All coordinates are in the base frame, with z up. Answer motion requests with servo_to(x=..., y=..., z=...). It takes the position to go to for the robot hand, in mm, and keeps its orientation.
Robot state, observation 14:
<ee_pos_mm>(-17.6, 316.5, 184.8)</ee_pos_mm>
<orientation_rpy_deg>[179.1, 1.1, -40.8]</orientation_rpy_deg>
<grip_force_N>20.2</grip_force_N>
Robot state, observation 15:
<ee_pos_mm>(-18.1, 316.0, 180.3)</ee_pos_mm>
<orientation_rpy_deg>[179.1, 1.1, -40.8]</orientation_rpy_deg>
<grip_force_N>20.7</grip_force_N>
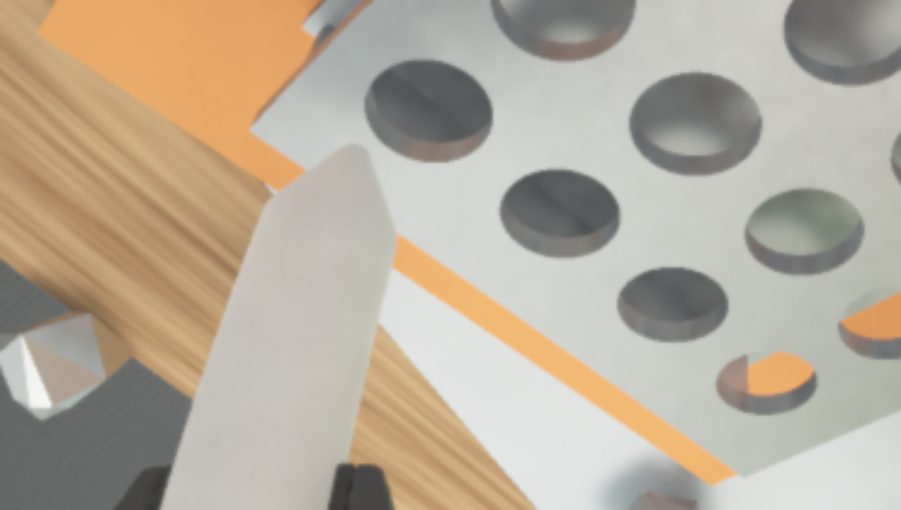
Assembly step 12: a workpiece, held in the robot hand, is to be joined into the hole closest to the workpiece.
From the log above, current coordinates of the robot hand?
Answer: (-18.1, 316.0, 180.3)

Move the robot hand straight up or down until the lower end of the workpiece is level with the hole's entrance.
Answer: servo_to(x=-18.1, y=316.0, z=165.5)

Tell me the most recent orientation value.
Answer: [179.1, 1.1, -40.8]
